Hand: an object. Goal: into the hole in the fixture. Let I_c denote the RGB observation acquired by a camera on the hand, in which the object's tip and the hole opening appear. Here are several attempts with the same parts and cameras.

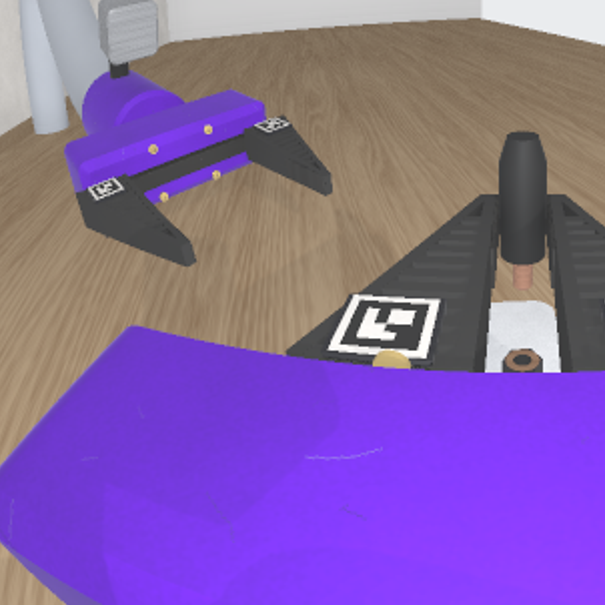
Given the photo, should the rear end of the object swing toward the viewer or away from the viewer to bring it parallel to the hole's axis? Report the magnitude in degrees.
0 degrees

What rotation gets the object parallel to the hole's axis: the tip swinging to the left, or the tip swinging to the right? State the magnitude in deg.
0 degrees
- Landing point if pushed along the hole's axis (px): (522, 360)
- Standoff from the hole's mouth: 28.1 mm

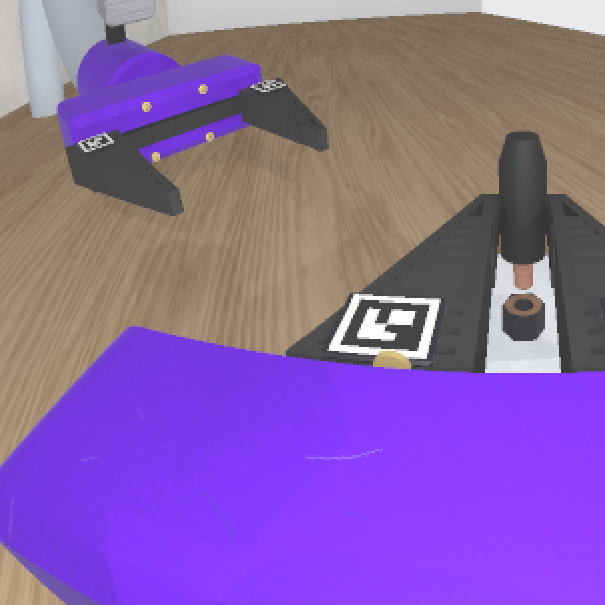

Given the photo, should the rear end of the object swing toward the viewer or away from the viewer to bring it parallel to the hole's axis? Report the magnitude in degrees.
0 degrees

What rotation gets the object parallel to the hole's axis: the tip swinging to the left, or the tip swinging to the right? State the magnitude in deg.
0 degrees
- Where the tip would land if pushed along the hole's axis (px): (523, 304)
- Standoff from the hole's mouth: 6.3 mm

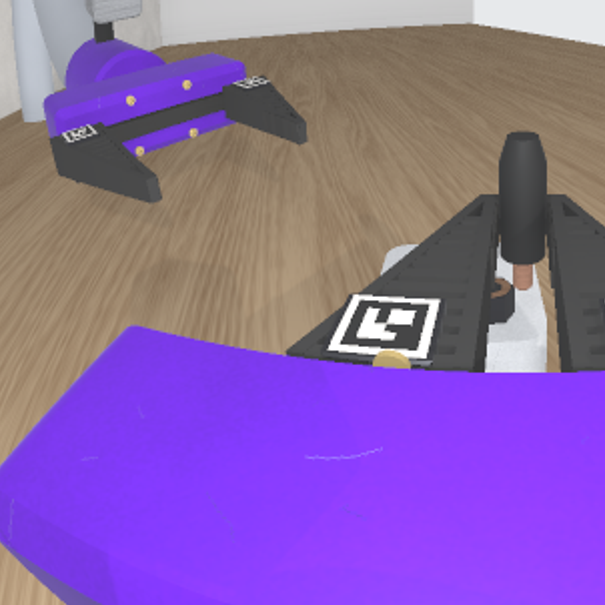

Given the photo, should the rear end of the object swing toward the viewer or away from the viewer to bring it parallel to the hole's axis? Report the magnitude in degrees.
Away, 1 degree

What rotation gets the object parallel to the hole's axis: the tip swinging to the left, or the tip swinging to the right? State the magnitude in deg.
0 degrees
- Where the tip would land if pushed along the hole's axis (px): (522, 287)
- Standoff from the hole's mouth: 0.2 mm

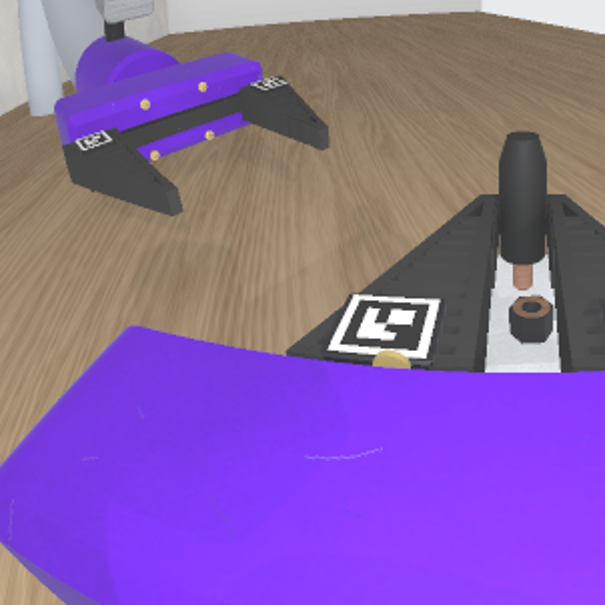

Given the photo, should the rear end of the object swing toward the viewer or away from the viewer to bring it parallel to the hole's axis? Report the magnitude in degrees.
0 degrees

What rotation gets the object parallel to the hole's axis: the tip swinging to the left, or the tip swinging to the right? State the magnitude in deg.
0 degrees
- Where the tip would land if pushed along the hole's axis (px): (522, 299)
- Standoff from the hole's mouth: 4.6 mm

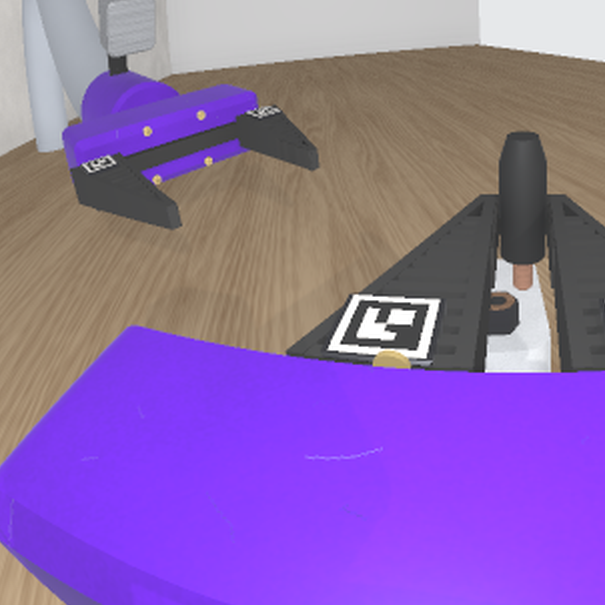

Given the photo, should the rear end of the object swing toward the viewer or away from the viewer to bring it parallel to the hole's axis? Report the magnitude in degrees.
Away, 4 degrees

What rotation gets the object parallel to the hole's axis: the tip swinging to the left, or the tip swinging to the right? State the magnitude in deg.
Right, 2 degrees
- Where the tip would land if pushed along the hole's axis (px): (524, 311)
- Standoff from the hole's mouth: 8.4 mm

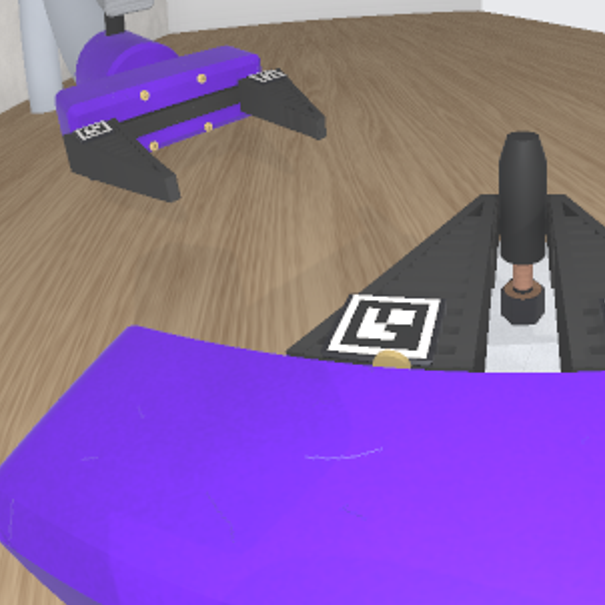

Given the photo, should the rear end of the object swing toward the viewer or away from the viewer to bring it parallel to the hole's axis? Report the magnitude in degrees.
0 degrees

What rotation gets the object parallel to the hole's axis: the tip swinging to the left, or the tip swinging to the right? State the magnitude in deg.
0 degrees
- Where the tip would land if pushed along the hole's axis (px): (522, 288)
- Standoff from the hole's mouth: 0.6 mm
